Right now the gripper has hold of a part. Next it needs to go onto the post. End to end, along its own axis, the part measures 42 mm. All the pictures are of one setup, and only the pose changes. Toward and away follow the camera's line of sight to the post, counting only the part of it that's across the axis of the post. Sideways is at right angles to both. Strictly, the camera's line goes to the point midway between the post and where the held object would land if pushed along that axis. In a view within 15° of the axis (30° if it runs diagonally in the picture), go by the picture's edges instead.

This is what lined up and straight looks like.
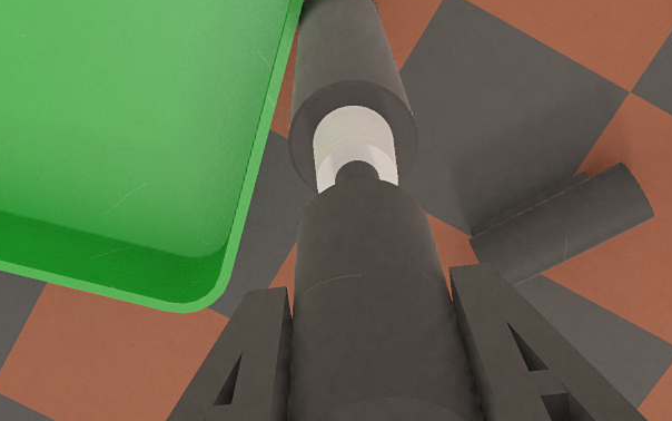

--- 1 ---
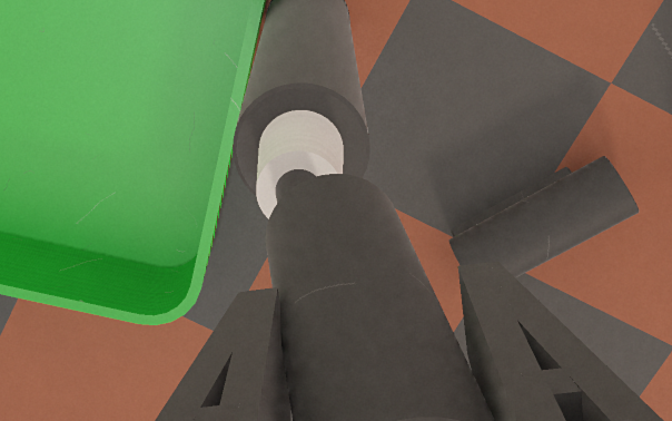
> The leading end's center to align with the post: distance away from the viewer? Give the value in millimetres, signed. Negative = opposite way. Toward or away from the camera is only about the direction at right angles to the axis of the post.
-0.7
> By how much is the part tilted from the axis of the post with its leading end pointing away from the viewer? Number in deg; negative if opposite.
-3
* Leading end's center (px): (332, 234)

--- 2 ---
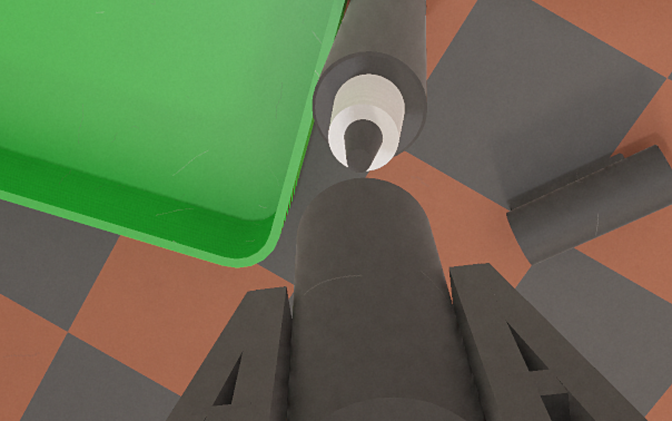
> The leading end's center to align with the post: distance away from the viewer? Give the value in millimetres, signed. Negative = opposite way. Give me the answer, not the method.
0.9
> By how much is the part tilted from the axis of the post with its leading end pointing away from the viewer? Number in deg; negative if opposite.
1
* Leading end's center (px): (363, 240)

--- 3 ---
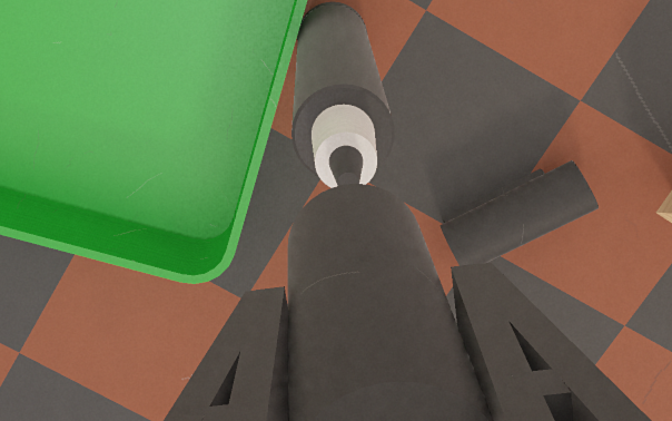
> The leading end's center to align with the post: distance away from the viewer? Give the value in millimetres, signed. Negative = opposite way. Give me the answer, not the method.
8.7
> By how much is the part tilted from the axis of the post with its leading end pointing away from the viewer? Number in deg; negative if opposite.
2
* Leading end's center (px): (354, 246)

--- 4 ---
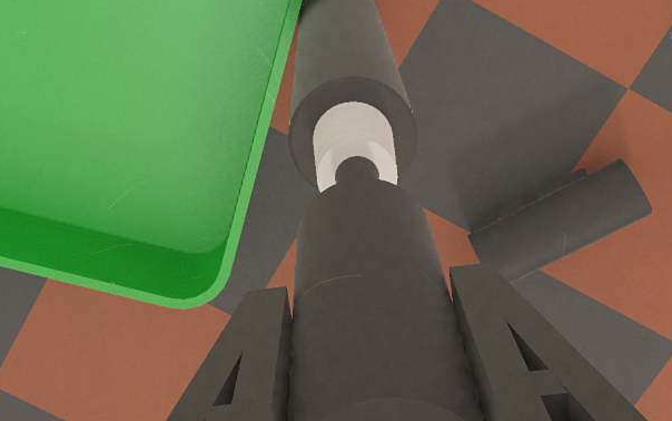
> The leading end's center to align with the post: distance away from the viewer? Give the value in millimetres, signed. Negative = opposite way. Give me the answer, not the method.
-0.2
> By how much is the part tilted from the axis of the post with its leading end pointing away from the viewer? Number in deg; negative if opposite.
0
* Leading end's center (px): (363, 240)

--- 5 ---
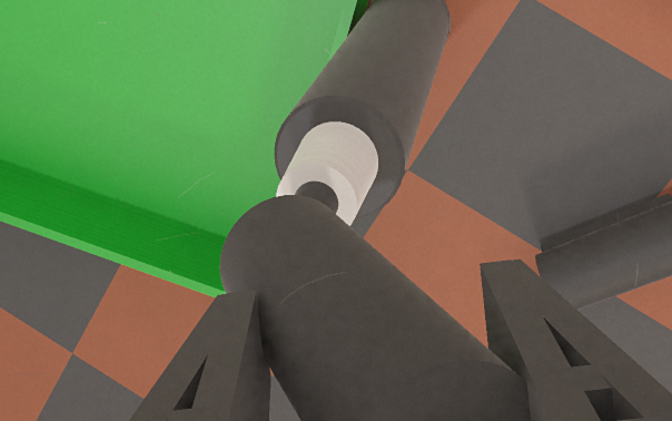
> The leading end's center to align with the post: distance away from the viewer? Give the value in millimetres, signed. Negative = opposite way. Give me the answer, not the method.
0.2
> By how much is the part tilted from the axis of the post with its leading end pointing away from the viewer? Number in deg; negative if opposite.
20
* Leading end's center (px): (285, 259)

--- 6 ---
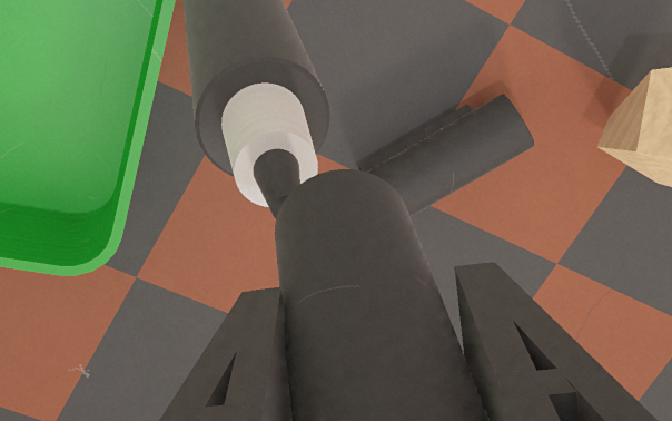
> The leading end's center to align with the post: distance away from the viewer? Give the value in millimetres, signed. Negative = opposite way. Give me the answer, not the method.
-2.0
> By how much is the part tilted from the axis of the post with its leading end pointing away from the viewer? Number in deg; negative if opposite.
3
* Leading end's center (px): (342, 229)

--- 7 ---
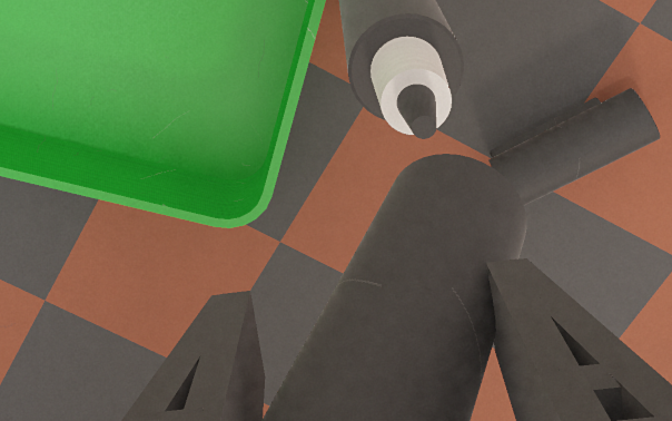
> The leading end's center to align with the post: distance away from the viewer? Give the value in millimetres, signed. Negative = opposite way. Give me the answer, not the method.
1.8
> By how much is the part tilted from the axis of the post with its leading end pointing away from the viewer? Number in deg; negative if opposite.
0
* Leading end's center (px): (456, 213)
